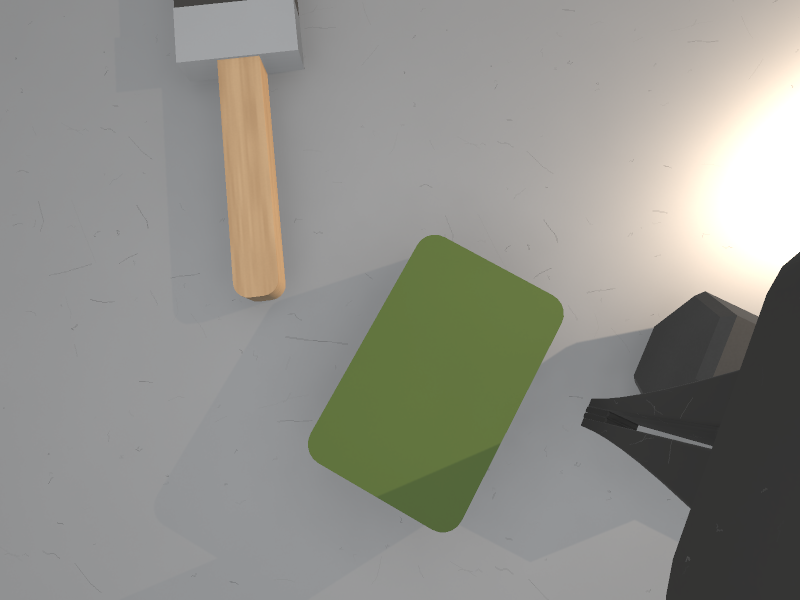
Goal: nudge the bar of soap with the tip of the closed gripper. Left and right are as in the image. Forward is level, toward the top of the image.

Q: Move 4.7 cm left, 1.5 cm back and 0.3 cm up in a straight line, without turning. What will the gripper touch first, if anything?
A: The bar of soap
